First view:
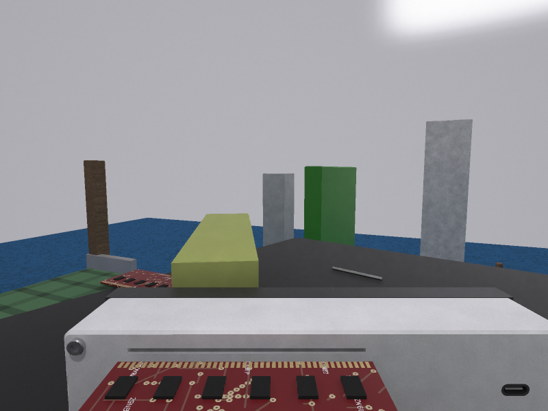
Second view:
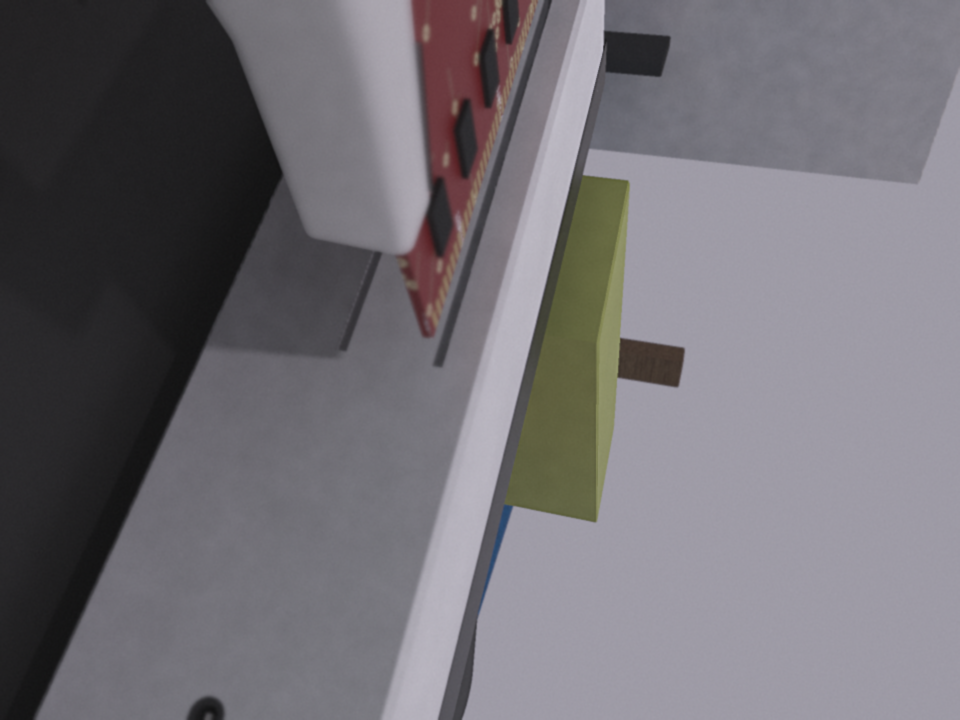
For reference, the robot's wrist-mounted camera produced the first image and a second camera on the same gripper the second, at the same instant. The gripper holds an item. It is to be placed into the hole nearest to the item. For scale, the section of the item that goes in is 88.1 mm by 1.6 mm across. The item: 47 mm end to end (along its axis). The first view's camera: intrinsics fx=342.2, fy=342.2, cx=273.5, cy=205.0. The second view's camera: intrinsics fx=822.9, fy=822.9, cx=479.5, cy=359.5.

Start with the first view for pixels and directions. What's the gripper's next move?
It's lined up and straight, so slide it straight in.
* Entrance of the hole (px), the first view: [246, 350]
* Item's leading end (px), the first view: [245, 363]
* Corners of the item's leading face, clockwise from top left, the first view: [124, 361], [366, 361], [366, 365], [124, 365]
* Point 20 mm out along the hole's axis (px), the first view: [241, 384]
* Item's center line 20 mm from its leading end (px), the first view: [239, 402]
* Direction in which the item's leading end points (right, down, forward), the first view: [0.00, -0.11, 0.99]
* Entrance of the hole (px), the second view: [502, 149]
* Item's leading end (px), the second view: [498, 114]
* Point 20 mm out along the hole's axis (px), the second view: [491, 57]
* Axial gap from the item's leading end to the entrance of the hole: 8.4 mm
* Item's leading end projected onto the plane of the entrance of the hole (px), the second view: [502, 149]
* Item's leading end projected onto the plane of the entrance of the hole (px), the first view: [247, 350]
